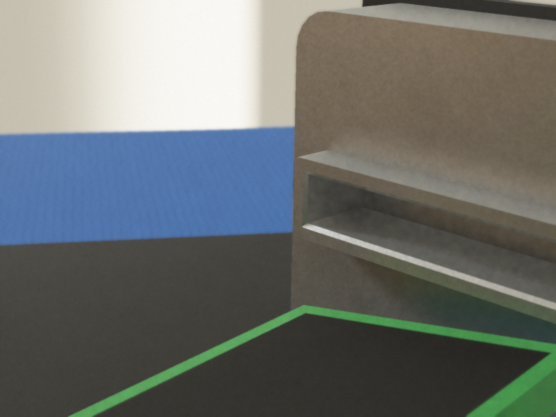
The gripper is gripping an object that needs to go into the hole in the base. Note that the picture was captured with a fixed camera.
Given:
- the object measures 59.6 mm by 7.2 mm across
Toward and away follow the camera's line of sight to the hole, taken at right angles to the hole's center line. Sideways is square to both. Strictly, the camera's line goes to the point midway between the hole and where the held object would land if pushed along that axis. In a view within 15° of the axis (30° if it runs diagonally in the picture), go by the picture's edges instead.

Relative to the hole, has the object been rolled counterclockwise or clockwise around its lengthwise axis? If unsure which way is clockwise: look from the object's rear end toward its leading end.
Counterclockwise
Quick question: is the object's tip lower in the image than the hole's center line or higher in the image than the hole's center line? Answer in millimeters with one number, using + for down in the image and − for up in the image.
18.9
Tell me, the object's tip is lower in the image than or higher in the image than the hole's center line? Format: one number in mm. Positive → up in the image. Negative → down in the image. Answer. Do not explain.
-18.9
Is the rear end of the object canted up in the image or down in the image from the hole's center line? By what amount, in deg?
Down, 3 degrees
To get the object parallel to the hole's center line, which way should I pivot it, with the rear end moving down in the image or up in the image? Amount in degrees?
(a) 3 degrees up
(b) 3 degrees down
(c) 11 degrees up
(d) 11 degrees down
a
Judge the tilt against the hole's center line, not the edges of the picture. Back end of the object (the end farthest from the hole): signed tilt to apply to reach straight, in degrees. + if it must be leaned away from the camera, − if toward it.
5°
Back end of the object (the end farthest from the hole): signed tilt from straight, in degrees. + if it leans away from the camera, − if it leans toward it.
-5°
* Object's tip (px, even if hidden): (433, 341)
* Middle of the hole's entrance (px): (424, 235)
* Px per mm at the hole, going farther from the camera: 4.0
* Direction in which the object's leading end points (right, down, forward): [0.63, -0.22, 0.74]
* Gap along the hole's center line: 5.4 mm
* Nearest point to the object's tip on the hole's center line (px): (406, 241)
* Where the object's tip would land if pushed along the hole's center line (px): (450, 333)
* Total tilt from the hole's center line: 6 degrees
